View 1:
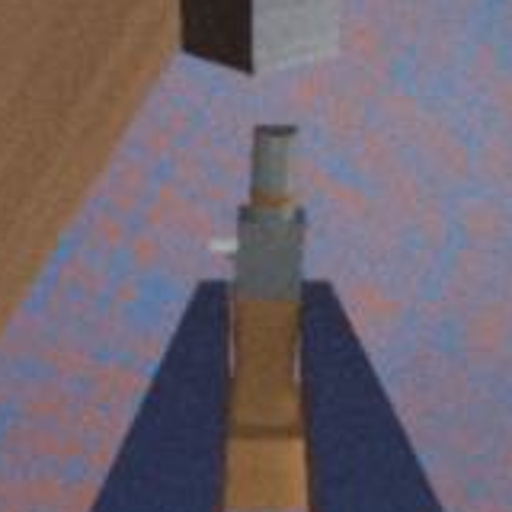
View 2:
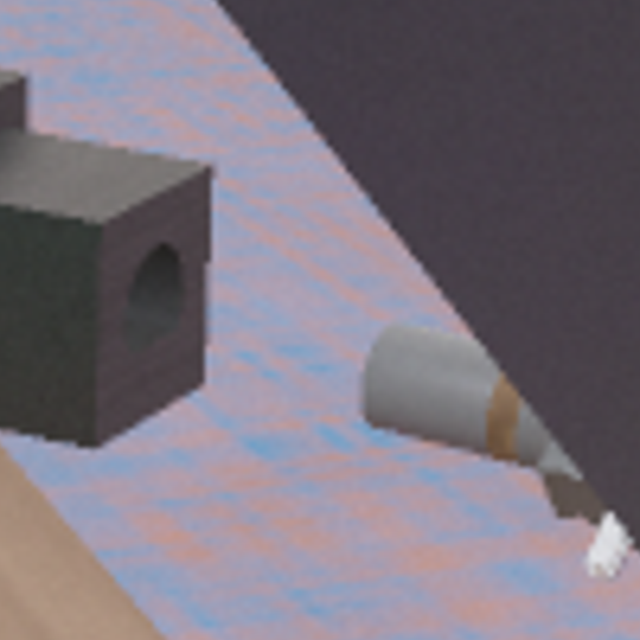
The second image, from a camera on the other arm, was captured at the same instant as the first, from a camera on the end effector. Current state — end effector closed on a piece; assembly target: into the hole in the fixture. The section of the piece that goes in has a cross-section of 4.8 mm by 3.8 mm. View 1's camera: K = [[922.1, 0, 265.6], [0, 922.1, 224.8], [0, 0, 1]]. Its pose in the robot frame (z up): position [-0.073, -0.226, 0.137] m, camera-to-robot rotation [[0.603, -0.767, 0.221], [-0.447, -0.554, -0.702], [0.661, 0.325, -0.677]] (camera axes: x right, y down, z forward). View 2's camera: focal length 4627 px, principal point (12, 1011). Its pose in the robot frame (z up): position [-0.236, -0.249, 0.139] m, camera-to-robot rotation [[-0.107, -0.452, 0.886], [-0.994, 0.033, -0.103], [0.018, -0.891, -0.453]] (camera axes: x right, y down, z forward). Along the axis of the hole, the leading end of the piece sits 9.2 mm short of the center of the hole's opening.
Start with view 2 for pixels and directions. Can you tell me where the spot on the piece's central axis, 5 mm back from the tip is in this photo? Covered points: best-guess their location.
(485, 399)
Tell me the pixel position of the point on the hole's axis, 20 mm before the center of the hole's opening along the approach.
(572, 388)
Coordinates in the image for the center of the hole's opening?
(154, 306)
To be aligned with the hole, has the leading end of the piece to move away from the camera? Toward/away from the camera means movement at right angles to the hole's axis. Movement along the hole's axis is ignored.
no
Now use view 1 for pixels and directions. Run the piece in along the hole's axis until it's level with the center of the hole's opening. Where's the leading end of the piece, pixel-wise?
(276, 39)
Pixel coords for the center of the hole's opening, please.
(259, 53)
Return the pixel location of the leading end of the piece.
(276, 129)
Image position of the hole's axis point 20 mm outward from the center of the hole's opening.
(261, 246)
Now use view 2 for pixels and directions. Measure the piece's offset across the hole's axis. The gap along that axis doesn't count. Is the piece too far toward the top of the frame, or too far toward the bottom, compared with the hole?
Too far toward the bottom
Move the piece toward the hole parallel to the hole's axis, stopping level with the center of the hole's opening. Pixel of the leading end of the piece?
(200, 337)
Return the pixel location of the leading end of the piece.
(384, 374)
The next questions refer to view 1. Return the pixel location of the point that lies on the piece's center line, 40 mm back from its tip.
(259, 441)
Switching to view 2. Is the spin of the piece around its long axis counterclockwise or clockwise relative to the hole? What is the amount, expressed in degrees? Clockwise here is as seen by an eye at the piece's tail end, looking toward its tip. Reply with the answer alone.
counterclockwise, 41°
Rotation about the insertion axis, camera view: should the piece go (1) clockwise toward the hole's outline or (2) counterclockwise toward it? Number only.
1
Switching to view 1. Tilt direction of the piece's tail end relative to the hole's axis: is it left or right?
left
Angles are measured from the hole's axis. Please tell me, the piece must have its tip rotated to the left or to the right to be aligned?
To the left.
